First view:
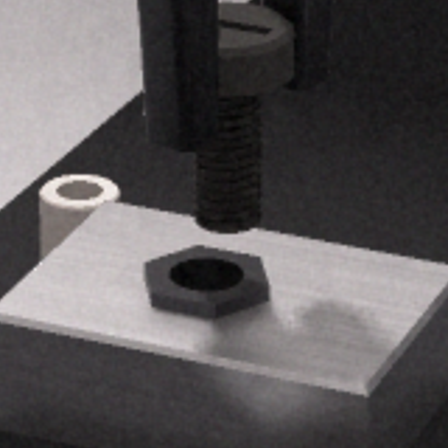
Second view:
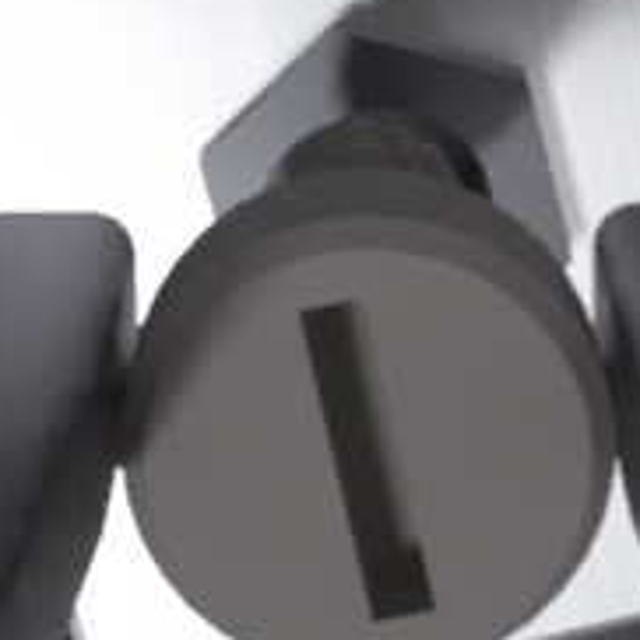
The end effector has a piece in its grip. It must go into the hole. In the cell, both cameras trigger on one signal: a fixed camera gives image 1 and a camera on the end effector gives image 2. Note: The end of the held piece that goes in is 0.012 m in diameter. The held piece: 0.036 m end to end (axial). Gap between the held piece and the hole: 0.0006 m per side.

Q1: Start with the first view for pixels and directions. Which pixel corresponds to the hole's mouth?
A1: (206, 274)
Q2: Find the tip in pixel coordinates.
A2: (227, 220)
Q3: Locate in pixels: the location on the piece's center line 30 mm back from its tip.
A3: (227, 59)
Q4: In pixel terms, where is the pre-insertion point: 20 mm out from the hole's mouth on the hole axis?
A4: (207, 169)
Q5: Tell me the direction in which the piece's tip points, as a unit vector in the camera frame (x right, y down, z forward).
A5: [-0.02, 0.91, 0.42]
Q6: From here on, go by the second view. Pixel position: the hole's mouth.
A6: (385, 212)
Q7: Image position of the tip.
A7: (361, 213)
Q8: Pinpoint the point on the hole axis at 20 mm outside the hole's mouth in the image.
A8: (390, 322)
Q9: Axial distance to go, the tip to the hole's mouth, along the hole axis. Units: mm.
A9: 10.8 mm
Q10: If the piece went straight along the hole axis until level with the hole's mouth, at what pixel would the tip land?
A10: (361, 160)
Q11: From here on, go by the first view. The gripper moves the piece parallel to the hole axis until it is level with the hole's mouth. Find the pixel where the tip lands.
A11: (226, 276)
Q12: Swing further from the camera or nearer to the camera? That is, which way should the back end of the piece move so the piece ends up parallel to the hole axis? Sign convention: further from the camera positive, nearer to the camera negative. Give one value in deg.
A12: -0.2
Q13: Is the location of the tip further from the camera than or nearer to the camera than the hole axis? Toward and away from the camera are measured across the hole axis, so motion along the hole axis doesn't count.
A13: nearer
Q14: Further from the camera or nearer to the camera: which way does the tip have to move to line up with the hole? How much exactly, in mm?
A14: further, 0.8 mm
